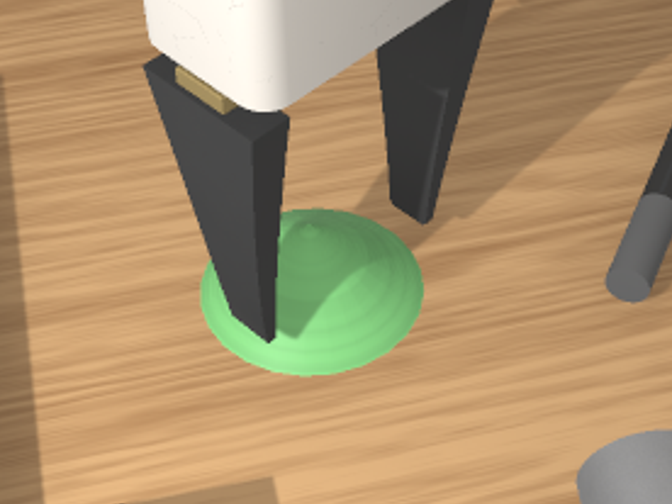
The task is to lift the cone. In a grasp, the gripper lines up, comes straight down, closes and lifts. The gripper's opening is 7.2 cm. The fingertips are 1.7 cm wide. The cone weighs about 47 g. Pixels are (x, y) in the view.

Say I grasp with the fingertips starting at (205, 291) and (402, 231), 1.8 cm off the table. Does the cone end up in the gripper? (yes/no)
no
